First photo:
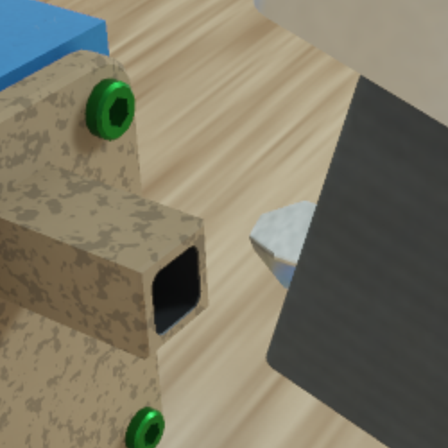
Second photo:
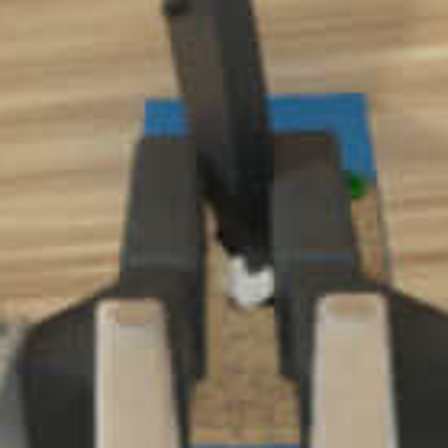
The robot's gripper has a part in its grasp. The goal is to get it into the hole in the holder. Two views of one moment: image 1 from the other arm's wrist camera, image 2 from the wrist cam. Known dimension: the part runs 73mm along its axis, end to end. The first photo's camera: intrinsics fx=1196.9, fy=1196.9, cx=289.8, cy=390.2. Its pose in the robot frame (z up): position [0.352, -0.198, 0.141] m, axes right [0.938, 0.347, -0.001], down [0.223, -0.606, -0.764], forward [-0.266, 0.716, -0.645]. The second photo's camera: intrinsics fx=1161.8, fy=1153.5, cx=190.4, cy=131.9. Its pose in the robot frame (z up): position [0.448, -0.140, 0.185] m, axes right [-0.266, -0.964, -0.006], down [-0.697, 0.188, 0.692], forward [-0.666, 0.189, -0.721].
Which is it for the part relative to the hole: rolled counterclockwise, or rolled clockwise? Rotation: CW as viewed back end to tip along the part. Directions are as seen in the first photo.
Counterclockwise
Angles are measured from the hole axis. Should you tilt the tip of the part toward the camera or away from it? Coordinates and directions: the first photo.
away
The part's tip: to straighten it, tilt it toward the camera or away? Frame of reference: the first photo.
Away, by 5°.
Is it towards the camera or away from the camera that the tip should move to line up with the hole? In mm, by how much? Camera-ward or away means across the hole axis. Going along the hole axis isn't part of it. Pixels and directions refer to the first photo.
Away, 5.8 mm
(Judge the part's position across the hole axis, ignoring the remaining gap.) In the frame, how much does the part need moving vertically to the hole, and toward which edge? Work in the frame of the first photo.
7.8 mm, toward the bottom edge
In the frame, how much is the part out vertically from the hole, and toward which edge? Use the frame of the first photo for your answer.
7.8 mm, toward the top edge
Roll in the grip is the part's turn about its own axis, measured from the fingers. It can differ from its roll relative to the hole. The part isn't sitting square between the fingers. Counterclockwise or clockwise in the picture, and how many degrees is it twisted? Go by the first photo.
Counterclockwise, 26°
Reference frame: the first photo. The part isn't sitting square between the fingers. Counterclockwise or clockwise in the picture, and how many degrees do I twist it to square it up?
Clockwise, 26°
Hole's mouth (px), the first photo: (177, 290)
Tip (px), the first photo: (258, 232)
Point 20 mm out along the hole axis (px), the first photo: (351, 359)
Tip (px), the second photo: (251, 299)
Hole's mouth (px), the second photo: (253, 287)
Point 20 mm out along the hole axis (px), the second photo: (252, 200)
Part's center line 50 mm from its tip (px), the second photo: (209, 18)
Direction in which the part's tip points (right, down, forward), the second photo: [0.13, 0.75, 0.65]
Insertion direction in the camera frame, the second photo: [0.05, 0.72, 0.69]
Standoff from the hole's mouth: 9.5 mm
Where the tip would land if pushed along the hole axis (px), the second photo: (251, 338)
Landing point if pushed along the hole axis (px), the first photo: (174, 202)
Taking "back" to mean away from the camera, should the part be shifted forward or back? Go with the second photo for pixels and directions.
back
